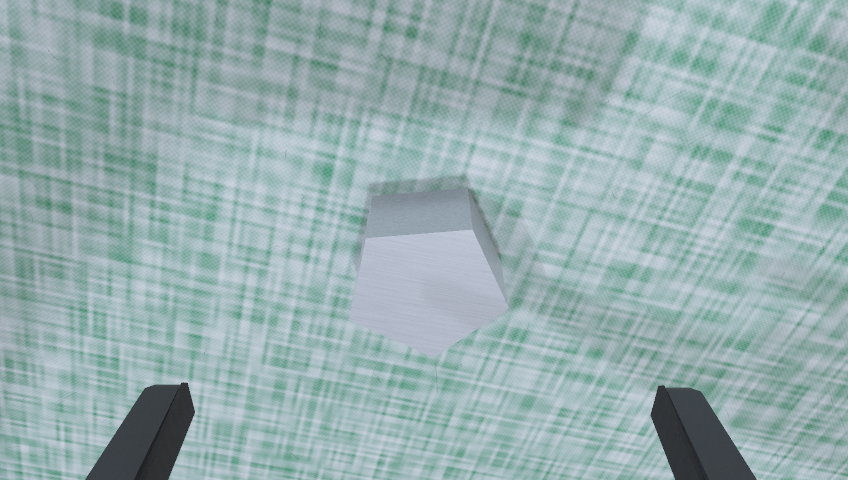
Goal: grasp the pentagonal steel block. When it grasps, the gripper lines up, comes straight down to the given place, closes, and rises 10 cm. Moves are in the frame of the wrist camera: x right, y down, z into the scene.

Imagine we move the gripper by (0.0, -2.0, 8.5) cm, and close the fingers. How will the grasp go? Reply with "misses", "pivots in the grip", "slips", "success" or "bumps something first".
success
